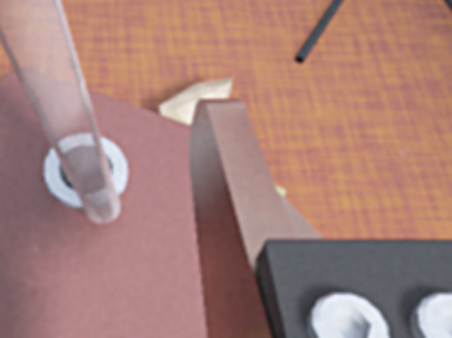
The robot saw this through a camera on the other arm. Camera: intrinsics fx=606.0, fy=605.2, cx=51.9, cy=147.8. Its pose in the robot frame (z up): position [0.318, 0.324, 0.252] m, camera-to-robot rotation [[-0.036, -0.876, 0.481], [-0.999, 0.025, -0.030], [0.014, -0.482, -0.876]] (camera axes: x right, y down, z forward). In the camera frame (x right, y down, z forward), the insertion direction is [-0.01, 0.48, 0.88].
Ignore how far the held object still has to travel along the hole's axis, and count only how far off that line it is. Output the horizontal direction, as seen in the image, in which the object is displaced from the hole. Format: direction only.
right

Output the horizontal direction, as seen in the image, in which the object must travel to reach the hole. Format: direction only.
left

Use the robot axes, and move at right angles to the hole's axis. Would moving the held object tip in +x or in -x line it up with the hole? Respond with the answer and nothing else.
+x

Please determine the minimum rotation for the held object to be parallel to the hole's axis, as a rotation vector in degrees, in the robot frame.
[12, 6, 0]

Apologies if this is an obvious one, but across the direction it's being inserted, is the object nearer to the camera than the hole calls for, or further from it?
nearer

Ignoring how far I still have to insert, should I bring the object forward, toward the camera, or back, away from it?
I should bring it back.

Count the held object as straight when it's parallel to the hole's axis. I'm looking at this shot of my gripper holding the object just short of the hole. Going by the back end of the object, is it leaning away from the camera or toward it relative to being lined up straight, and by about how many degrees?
Toward the camera, 9°

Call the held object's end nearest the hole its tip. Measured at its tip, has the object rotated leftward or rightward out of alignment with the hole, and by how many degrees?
Rightward, 10°

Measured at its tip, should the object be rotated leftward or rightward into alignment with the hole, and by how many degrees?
Leftward, 10°

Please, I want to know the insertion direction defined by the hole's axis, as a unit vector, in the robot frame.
[0.00, 0.00, -1.00]

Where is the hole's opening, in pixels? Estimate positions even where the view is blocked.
(86, 168)

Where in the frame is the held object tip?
(102, 206)

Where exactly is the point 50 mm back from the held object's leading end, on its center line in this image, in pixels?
(77, 144)

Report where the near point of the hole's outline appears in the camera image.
(81, 193)

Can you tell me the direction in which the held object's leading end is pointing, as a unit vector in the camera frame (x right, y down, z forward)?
[0.19, 0.37, 0.91]

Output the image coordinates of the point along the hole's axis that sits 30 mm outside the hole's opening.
(93, 118)

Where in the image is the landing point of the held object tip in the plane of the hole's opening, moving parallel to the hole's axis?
(101, 208)
